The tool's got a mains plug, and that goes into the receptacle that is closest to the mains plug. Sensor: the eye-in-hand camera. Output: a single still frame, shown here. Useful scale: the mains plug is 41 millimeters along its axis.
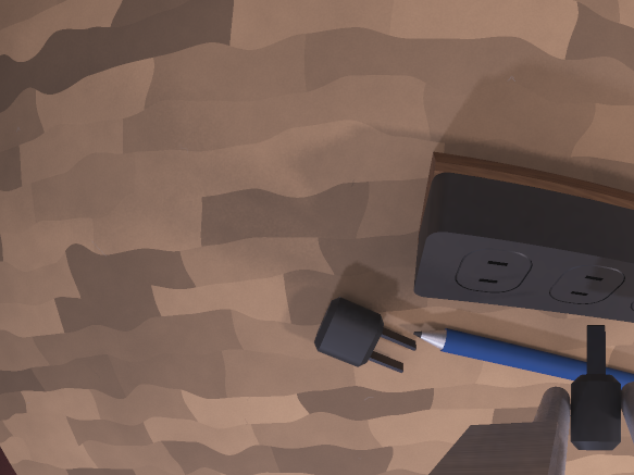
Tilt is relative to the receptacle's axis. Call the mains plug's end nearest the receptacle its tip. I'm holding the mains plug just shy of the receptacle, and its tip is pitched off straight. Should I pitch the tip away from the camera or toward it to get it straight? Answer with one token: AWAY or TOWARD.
AWAY
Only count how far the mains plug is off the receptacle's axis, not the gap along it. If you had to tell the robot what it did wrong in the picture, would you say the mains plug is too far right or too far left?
I'd say it's too far right.
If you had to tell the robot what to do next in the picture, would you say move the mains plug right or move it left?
I'd say move it left.
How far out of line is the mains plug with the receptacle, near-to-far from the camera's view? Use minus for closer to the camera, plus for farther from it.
-3 mm
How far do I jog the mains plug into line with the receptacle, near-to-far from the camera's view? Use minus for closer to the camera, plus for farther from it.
+3 mm
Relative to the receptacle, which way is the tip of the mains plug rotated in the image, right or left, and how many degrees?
Right, 4 degrees
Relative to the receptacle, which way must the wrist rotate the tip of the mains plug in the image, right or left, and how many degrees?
Left, 4 degrees
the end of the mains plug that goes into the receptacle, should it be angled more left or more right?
left
